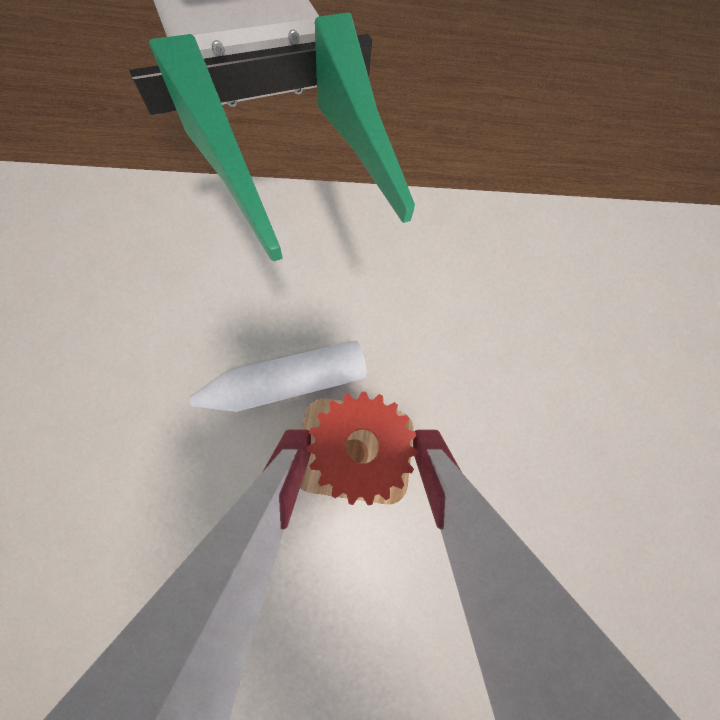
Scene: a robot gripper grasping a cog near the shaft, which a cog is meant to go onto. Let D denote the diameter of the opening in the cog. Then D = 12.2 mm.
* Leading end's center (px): (362, 446)
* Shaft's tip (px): (354, 454)
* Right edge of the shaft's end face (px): (364, 454)
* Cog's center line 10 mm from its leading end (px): (362, 446)
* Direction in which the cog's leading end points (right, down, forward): [0.00, 0.27, 0.96]

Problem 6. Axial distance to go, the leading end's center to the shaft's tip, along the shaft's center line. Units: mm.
Can't tell exactly from nearly end-on: roughly 4 to 19 mm. A look from the side would settle it.
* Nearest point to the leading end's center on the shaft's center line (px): (359, 455)
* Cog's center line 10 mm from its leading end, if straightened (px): (365, 446)
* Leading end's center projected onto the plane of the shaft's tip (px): (357, 446)

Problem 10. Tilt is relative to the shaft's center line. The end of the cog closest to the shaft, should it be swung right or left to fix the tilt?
It should be swung left.

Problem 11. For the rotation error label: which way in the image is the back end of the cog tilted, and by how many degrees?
Left, 7.2°

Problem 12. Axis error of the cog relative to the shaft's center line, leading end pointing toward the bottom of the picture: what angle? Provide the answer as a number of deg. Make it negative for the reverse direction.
1.0

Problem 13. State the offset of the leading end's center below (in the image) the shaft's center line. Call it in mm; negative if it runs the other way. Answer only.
-3.0

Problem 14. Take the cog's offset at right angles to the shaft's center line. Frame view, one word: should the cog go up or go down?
down
